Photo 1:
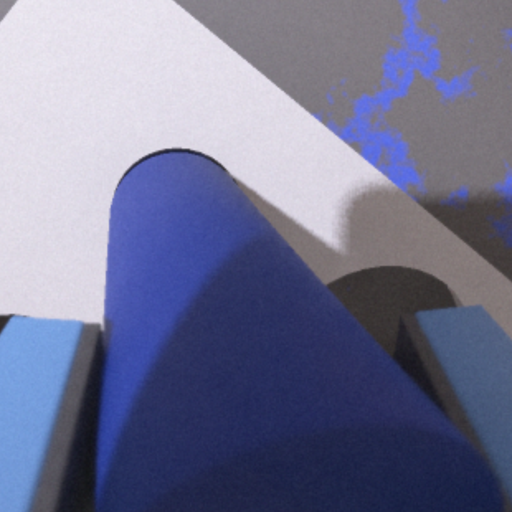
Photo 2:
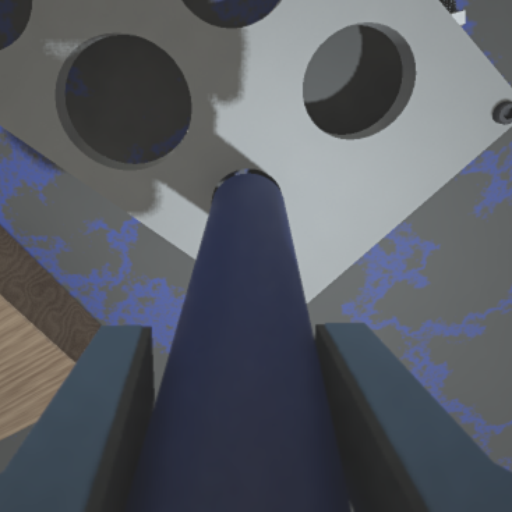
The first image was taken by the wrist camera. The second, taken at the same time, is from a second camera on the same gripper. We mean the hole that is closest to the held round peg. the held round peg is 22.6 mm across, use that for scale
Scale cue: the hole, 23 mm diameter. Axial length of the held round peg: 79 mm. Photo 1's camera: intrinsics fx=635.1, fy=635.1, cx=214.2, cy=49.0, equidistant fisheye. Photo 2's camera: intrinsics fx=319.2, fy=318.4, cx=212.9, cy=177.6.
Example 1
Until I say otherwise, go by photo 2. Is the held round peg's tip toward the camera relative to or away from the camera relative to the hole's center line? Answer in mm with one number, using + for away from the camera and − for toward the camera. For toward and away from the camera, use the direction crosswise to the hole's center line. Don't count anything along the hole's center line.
0.0
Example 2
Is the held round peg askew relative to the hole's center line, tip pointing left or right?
Right
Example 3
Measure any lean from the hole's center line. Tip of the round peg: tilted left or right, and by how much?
Right by 7°
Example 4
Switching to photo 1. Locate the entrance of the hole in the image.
(177, 213)
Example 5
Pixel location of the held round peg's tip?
(177, 218)
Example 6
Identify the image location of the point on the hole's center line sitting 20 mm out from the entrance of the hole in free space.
(171, 249)
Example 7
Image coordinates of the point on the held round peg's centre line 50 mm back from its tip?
(225, 356)
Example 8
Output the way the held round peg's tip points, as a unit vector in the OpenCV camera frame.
[-0.14, 0.00, 0.99]
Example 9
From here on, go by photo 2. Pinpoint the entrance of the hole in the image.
(247, 202)
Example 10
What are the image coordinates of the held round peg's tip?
(248, 207)
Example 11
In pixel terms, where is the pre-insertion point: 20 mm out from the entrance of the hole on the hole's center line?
(255, 233)
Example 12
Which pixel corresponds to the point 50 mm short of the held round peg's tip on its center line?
(243, 337)
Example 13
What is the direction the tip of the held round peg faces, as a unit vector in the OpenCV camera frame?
[0.12, -0.35, 0.93]
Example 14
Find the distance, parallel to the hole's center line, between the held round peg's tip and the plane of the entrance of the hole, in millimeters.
3.7 mm
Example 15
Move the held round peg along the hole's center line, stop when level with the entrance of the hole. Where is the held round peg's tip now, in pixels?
(246, 202)
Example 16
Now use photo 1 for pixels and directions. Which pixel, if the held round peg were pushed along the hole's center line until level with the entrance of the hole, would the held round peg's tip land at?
(178, 213)
